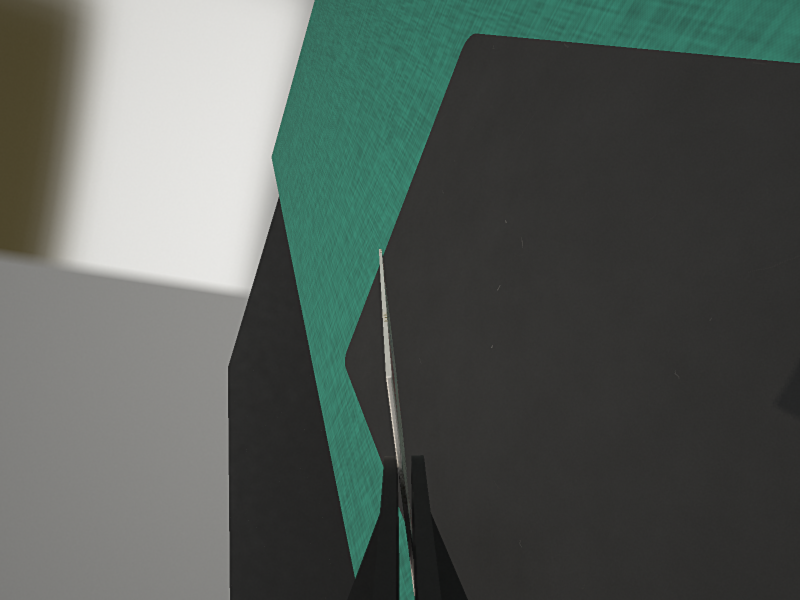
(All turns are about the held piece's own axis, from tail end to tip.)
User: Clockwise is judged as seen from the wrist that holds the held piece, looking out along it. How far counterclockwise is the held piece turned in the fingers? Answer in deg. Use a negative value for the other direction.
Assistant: 4.7
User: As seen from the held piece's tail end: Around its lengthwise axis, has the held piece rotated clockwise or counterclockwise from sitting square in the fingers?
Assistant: counterclockwise
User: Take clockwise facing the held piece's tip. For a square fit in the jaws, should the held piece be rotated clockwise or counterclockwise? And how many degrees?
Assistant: counterclockwise, 4.7°
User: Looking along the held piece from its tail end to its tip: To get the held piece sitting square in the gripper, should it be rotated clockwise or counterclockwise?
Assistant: clockwise
